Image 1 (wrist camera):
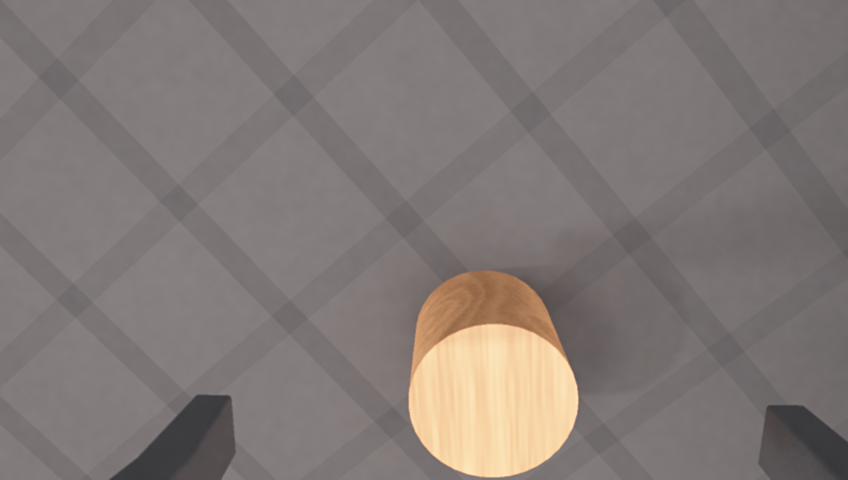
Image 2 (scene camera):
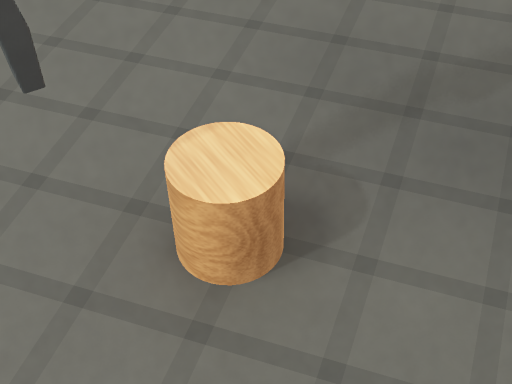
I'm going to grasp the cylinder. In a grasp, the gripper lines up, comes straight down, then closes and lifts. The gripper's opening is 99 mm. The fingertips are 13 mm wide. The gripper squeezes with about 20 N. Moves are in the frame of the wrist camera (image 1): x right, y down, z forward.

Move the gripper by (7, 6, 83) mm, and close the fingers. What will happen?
It's held firmly, and lifts cleanly.
